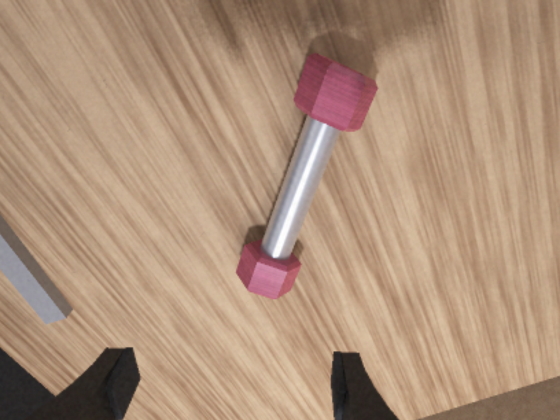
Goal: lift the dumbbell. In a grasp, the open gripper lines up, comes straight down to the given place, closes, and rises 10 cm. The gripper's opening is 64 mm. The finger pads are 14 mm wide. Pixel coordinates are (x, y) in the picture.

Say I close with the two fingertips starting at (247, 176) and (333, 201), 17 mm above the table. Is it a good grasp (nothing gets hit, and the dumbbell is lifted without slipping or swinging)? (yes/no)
yes
